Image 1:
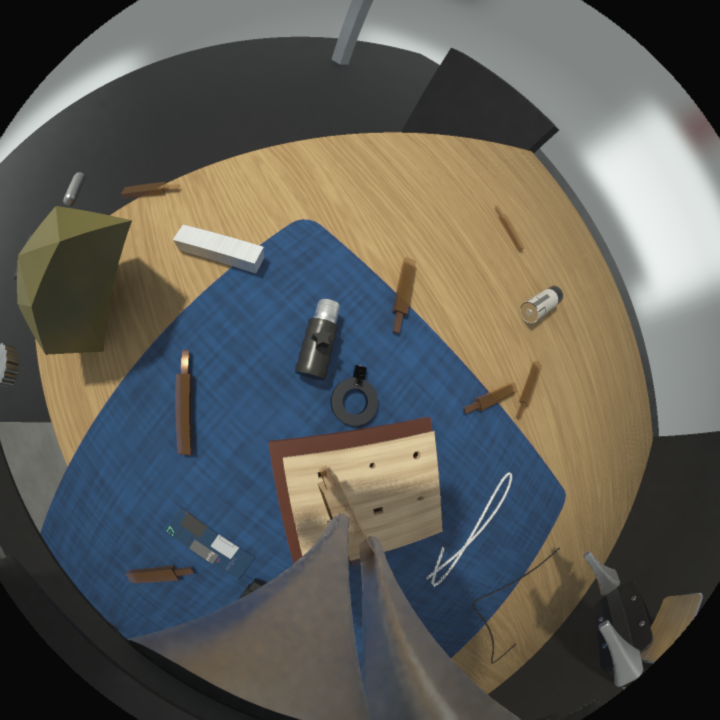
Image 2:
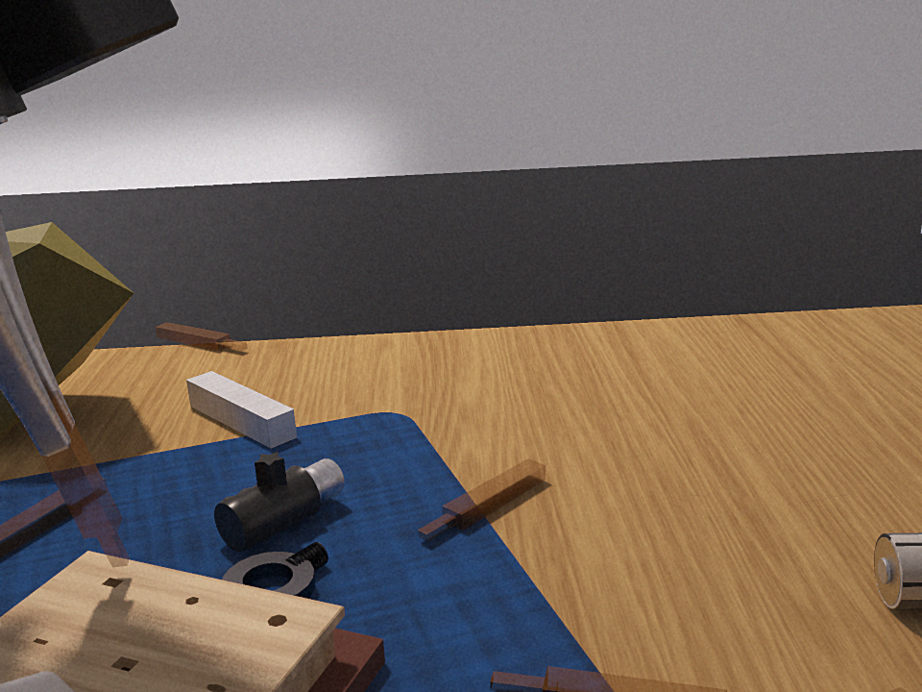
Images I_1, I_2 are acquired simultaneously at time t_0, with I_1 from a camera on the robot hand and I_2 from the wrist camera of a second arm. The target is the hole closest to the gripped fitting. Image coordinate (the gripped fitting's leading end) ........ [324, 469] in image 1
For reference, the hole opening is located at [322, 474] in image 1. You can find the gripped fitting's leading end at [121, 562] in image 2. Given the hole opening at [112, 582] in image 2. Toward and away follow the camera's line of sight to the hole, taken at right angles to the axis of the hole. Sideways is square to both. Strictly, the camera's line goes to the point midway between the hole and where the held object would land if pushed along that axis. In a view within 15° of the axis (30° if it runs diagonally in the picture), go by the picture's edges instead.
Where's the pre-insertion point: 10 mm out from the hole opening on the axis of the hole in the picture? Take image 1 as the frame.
[325, 480]

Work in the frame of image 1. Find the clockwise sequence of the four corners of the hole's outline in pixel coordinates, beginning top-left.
[317, 472], [326, 470], [327, 477], [318, 478]

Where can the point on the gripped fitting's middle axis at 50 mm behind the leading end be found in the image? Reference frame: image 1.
[352, 538]

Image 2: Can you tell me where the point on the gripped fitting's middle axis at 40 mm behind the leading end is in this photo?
[66, 456]

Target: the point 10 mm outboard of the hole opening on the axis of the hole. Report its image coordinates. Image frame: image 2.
[106, 551]

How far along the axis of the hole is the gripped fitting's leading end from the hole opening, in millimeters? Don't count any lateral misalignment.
4.0 mm

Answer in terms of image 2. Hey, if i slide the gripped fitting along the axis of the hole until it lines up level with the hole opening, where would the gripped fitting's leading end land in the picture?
[123, 575]

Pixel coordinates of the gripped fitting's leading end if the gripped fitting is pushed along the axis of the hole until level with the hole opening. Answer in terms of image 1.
[322, 467]

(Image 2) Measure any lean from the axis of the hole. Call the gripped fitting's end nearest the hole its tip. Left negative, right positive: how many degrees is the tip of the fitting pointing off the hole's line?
11°

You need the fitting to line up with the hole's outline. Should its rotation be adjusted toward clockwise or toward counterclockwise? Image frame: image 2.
It should be adjusted toward clockwise.

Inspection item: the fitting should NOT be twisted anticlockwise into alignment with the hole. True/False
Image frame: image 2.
True

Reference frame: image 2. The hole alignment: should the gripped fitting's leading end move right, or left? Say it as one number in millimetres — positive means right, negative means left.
-3.2

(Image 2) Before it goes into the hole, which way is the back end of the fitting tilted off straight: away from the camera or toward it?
The back end is tilted 11° toward the camera.

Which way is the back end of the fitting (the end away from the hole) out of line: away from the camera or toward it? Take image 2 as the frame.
Toward it

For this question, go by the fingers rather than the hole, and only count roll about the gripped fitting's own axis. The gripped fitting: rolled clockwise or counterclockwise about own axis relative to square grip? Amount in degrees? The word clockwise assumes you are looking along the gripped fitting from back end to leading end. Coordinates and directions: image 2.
Can't tell exactly from this view: probably between 32 degrees clockwise and 3 degrees clockwise. I'd look again from closer, or from another side.

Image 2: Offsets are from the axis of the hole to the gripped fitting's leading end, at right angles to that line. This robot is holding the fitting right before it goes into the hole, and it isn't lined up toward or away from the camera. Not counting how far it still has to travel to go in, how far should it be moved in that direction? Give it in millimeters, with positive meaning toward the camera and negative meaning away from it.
+2.3 mm

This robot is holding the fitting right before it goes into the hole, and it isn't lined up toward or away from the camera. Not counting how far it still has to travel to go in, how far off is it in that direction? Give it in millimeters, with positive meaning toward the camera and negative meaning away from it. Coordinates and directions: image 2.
-2.3 mm

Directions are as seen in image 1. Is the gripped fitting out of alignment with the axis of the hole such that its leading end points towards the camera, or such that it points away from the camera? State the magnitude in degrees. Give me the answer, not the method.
towards, 14 degrees

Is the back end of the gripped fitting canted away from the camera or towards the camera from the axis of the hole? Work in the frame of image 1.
away

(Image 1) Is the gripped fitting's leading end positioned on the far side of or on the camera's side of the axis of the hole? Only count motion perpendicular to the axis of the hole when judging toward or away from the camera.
camera's side

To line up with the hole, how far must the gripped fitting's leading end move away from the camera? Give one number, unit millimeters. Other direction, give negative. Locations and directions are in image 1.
+3.3
